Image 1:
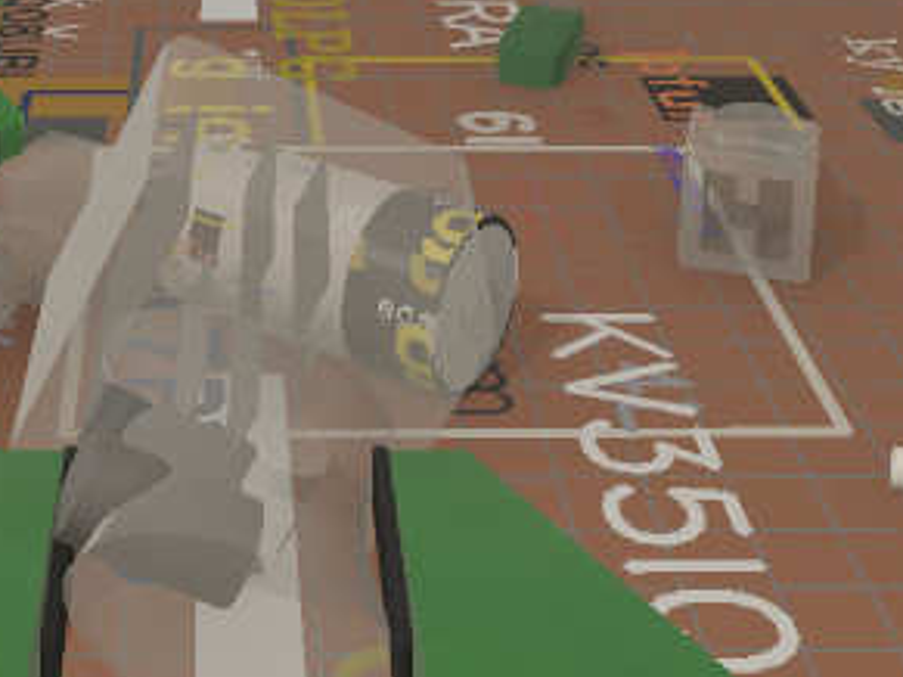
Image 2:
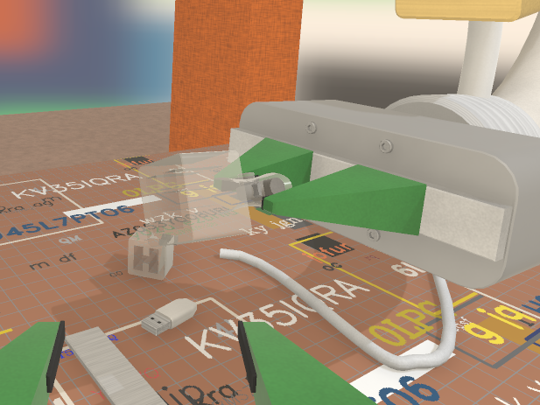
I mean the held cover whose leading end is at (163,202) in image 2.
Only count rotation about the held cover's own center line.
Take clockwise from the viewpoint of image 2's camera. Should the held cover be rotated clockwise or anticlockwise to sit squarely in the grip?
clockwise
